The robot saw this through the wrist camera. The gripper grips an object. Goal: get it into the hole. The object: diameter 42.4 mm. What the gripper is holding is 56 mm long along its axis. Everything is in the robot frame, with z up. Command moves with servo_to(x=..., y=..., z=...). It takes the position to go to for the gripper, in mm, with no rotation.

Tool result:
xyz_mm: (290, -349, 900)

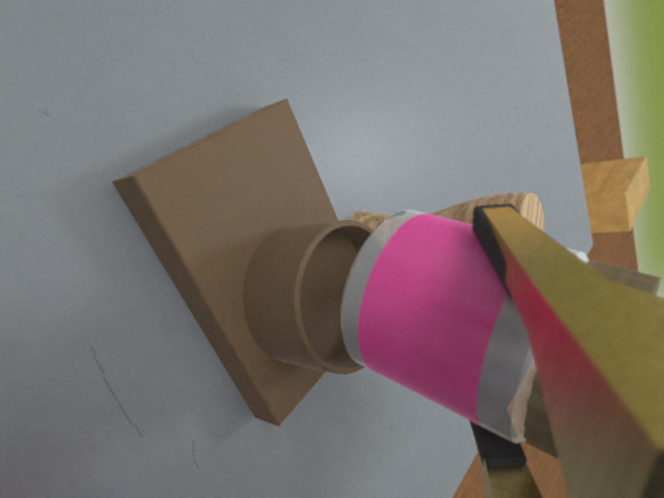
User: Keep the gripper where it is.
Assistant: servo_to(x=290, y=-349, z=900)
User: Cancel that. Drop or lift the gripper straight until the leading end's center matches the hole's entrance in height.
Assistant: servo_to(x=290, y=-349, z=880)
